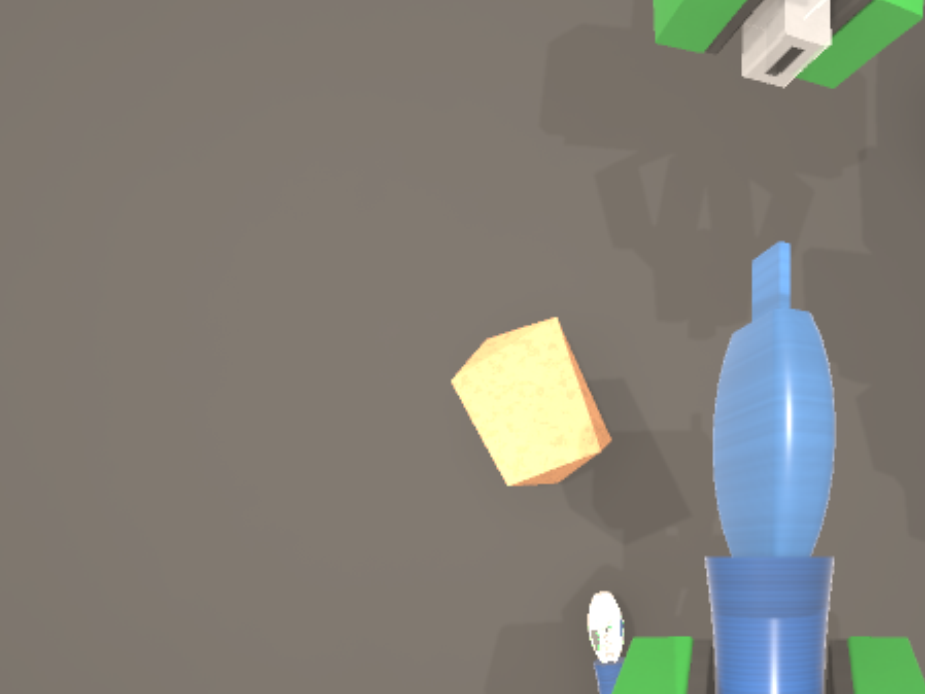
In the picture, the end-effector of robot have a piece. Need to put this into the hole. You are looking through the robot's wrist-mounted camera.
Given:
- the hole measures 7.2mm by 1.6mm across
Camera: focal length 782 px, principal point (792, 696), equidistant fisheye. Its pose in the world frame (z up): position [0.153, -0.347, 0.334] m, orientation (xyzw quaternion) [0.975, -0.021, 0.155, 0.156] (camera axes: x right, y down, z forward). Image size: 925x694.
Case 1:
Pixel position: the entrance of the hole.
(784, 62)

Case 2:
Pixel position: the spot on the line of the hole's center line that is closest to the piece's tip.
(782, 253)

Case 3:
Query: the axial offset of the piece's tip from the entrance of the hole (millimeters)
28.3 mm

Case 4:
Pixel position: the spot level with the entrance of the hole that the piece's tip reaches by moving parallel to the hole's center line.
(773, 59)

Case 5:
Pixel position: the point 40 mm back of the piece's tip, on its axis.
(769, 598)

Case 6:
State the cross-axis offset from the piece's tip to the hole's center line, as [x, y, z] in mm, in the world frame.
[1.5, -0.1, -0.1]

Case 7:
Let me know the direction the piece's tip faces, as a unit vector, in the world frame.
[0.04, 0.99, -0.14]

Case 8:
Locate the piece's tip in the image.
(770, 251)

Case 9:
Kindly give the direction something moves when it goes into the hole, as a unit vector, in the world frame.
[0.04, 0.99, -0.14]

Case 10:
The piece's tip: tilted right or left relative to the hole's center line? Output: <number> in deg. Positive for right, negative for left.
0

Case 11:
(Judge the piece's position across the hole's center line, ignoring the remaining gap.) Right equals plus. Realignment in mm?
1.4 mm

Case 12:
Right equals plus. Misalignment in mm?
-1.4 mm

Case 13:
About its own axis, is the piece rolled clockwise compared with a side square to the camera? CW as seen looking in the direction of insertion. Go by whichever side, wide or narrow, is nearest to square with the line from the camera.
Yes

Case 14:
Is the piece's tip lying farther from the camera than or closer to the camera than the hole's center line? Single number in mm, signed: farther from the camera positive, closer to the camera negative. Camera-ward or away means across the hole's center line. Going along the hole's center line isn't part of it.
-0.6
